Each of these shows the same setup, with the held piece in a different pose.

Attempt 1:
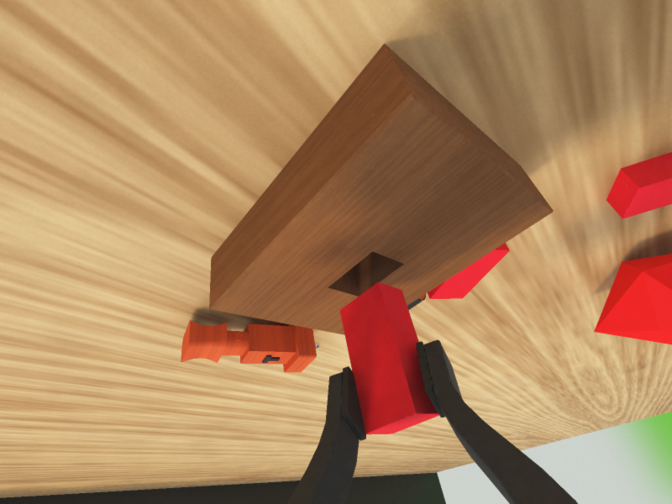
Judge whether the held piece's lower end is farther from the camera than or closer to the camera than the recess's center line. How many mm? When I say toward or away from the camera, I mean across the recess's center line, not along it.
0.5 mm closer
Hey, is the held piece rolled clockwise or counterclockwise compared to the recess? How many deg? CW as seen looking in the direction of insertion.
0 deg
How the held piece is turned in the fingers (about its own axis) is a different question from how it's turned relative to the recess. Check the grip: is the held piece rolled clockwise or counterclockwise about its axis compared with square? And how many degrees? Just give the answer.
25 deg counterclockwise
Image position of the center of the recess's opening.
(365, 276)
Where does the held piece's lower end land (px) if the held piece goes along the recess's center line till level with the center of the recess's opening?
(363, 275)
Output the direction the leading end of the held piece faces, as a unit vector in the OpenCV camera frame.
[-0.17, -0.79, 0.59]
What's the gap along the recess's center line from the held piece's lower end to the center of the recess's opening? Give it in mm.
10.2 mm

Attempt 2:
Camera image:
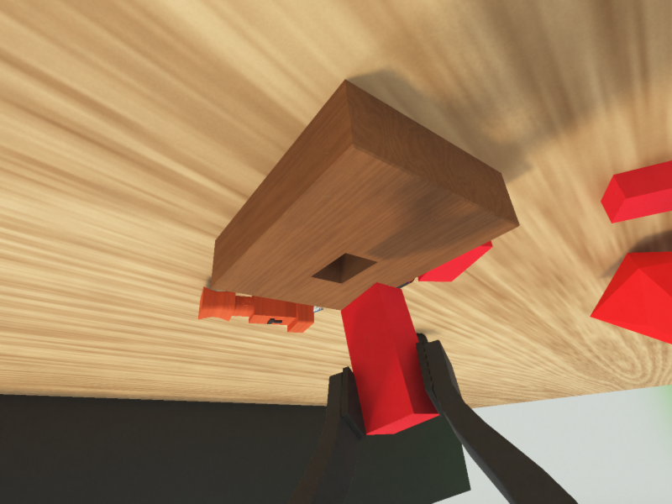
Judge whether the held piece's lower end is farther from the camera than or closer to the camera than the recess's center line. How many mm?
14.6 mm closer
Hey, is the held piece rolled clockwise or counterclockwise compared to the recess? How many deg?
2 deg clockwise
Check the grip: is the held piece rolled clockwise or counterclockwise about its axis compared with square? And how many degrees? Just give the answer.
28 deg counterclockwise
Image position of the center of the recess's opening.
(343, 269)
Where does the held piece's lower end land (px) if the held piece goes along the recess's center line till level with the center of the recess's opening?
(364, 250)
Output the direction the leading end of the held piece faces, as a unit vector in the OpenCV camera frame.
[-0.17, -0.79, 0.59]
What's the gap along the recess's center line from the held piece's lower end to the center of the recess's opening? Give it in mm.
19.3 mm

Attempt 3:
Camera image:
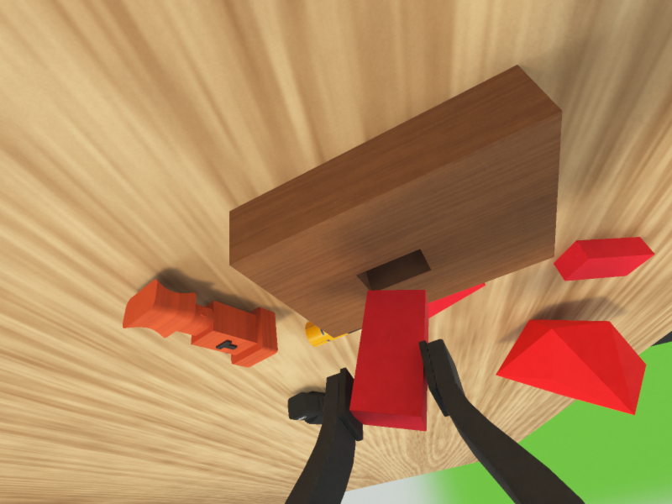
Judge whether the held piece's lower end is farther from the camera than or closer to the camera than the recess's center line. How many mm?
0.3 mm farther
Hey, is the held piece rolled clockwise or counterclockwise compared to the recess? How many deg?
10 deg clockwise
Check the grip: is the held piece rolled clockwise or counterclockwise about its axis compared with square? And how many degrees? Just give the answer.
12 deg clockwise
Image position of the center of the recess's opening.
(394, 272)
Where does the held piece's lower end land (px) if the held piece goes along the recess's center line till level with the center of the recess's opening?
(390, 274)
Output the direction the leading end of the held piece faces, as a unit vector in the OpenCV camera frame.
[0.18, -0.75, 0.64]
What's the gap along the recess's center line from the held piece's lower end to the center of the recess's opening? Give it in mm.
10.8 mm

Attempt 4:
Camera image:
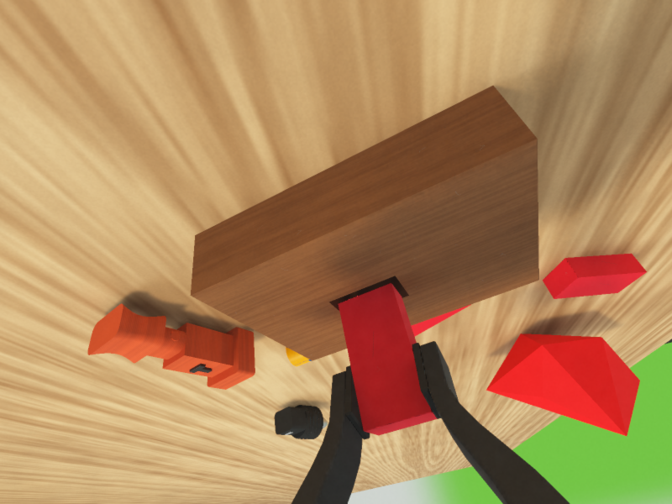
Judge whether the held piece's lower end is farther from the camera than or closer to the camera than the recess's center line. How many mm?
0.0 mm
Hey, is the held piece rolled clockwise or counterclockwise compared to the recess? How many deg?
0 deg
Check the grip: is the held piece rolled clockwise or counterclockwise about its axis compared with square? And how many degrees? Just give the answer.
0 deg
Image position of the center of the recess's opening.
(370, 298)
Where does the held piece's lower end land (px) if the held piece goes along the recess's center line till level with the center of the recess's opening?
(370, 298)
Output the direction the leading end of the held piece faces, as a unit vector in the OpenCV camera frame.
[-0.17, -0.79, 0.59]
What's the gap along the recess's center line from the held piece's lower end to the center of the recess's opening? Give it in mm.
0.5 mm

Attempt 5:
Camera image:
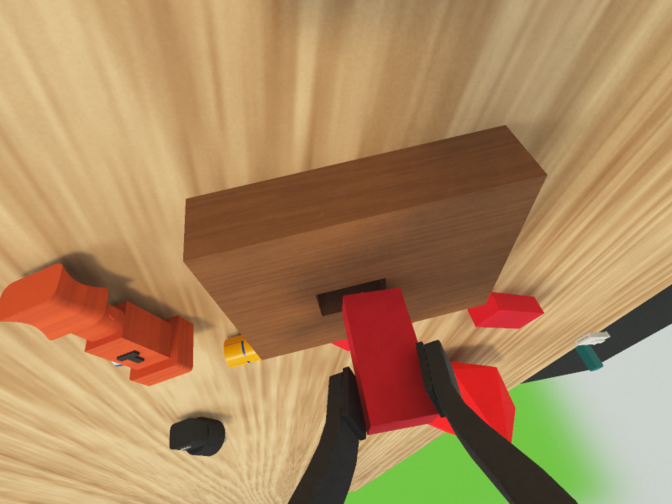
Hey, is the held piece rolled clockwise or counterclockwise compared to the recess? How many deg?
7 deg clockwise
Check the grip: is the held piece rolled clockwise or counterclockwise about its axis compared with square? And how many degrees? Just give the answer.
27 deg clockwise
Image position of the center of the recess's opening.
(352, 298)
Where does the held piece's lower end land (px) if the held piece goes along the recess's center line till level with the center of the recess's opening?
(368, 293)
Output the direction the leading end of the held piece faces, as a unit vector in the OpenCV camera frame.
[-0.17, -0.79, 0.59]
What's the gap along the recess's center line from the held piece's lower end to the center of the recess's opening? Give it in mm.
2.5 mm

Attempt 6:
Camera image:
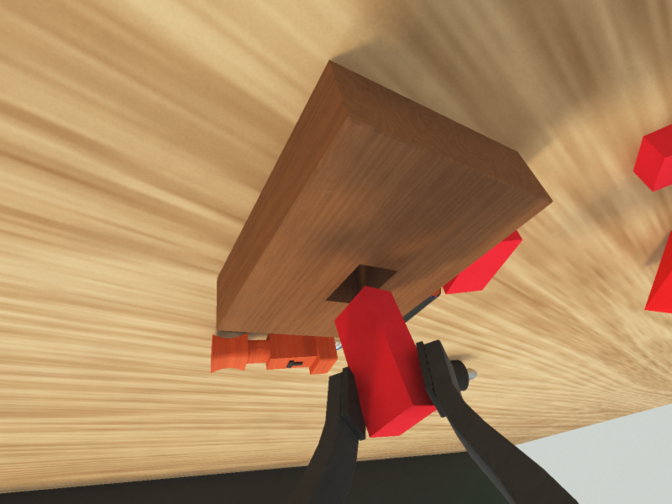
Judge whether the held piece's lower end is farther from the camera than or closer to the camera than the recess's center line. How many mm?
1.5 mm farther
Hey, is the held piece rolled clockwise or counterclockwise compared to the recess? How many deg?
5 deg clockwise
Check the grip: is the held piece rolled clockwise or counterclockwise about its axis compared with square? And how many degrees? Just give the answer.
31 deg counterclockwise
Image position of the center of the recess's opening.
(360, 286)
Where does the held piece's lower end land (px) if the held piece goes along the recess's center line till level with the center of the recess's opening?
(357, 289)
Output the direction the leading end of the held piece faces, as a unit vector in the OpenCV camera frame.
[-0.25, -0.70, 0.67]
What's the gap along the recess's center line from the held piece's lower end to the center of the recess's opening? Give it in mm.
7.0 mm

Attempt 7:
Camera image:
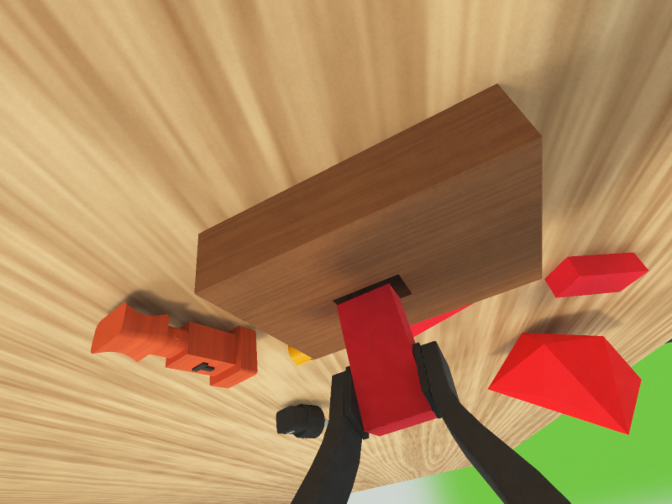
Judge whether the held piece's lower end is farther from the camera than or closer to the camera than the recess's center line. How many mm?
0.6 mm farther
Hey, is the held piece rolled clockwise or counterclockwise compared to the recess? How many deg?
0 deg
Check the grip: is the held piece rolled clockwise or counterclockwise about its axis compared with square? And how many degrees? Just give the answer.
0 deg
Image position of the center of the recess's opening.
(373, 297)
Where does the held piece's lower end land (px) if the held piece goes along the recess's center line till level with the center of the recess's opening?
(367, 299)
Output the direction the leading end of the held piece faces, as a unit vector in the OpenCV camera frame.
[-0.19, -0.77, 0.61]
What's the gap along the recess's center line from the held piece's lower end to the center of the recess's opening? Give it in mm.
0.7 mm

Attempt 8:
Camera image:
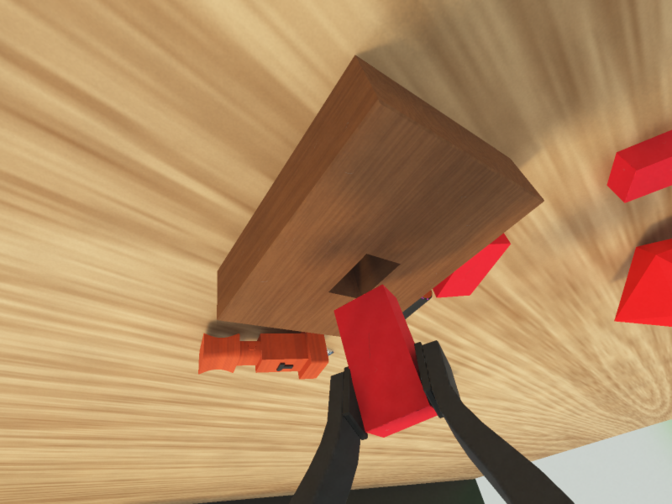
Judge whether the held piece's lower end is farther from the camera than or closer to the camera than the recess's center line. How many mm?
1.4 mm closer
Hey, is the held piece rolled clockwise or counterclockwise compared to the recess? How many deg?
25 deg clockwise
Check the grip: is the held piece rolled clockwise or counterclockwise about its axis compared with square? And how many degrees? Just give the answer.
5 deg counterclockwise
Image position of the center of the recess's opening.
(363, 278)
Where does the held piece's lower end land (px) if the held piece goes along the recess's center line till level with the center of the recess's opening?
(357, 278)
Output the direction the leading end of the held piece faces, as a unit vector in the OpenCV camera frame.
[-0.22, -0.72, 0.65]
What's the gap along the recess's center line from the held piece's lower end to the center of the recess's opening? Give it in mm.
11.4 mm
